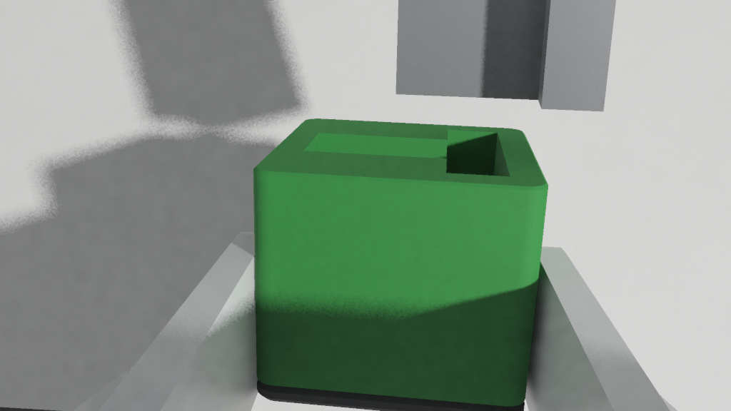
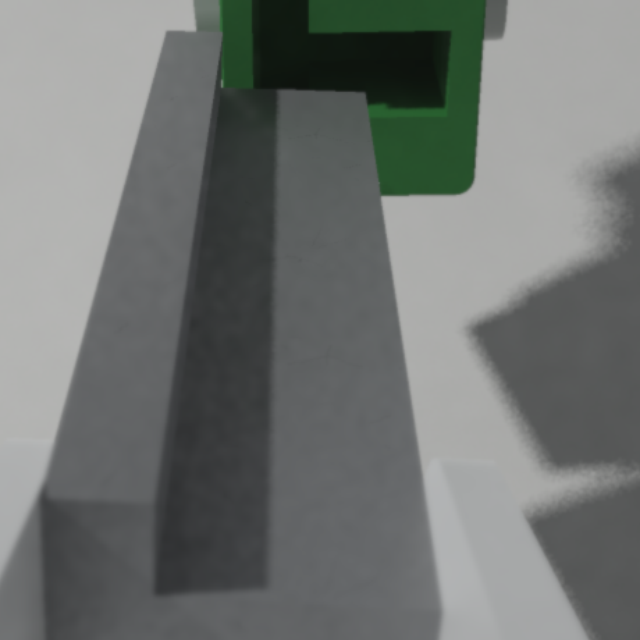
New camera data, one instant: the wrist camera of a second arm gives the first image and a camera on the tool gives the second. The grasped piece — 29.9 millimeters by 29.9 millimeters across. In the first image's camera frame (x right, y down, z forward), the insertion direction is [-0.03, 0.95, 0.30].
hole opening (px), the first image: (406, 146)
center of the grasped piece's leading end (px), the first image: (493, 92)
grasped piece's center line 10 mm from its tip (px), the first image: (498, 28)
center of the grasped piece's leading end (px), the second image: (263, 131)
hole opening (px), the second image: (350, 75)
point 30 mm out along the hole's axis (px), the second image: (355, 141)
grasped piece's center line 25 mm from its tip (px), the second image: (260, 192)
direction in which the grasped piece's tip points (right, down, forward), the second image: [0.06, -0.50, 0.86]
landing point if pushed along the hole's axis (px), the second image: (264, 113)
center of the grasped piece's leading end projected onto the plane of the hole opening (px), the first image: (489, 143)

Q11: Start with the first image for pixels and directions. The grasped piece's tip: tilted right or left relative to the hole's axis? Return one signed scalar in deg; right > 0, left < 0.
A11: 0.8

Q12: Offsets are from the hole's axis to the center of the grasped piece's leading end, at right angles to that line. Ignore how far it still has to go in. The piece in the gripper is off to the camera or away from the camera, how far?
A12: Away from the camera, 6.0 mm.

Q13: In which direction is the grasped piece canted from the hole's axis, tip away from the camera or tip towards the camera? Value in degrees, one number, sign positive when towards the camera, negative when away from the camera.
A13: 0.3

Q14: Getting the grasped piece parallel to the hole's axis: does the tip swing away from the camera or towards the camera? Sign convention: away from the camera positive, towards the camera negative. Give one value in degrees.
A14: 0.3

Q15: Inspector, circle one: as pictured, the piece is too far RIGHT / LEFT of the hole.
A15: Right

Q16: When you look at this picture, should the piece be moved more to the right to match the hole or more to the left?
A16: left

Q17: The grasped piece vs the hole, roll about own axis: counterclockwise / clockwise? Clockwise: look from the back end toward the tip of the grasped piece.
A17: clockwise

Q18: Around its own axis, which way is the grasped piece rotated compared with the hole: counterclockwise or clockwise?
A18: clockwise

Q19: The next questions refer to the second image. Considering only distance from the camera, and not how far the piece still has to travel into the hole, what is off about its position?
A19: It is too far from the camera

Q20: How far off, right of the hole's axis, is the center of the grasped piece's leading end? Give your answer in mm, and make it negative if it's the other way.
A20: -13.3

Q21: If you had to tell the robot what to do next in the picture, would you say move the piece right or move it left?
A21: I'd say move it right.
